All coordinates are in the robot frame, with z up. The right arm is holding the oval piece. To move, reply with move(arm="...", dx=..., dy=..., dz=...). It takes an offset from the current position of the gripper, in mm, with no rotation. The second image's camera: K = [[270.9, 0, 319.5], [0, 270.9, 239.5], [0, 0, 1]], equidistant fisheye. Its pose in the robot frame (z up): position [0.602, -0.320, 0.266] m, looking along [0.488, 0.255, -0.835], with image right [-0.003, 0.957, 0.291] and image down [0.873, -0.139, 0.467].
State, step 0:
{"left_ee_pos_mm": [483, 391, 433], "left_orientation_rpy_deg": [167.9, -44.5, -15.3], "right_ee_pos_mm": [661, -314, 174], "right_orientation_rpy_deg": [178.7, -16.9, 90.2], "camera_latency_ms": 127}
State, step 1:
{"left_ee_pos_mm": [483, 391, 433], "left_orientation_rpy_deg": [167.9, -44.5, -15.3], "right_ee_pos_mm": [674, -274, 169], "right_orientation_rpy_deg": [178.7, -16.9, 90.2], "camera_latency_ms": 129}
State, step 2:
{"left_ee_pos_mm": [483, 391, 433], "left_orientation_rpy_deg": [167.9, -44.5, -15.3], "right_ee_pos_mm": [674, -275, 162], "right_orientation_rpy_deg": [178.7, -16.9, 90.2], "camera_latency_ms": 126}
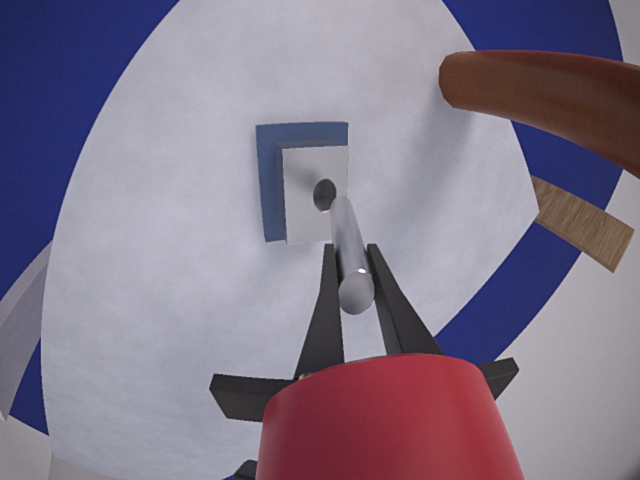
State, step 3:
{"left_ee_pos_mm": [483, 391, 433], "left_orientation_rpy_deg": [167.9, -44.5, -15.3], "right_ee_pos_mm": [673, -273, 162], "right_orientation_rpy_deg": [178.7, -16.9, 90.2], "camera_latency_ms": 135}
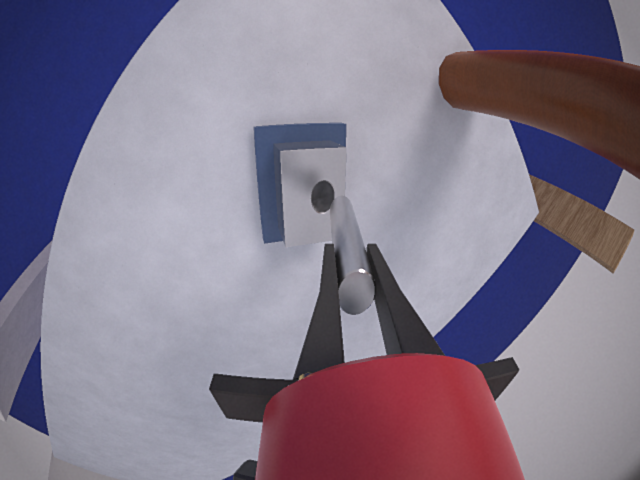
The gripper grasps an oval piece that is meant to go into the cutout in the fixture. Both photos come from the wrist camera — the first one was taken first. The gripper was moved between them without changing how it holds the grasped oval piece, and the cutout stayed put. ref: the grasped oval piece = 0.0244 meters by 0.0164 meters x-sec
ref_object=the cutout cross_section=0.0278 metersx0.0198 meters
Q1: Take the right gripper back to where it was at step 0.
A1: move(arm="right", dx=-12, dy=-41, dz=12)
